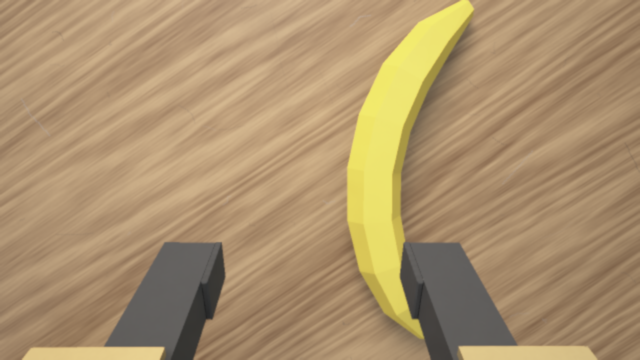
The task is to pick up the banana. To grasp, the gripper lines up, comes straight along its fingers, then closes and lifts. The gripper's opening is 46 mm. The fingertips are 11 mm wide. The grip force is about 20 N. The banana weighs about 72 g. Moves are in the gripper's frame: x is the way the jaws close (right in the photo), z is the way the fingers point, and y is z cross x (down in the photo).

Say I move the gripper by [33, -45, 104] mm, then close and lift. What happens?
The fingers miss it, and close on air.
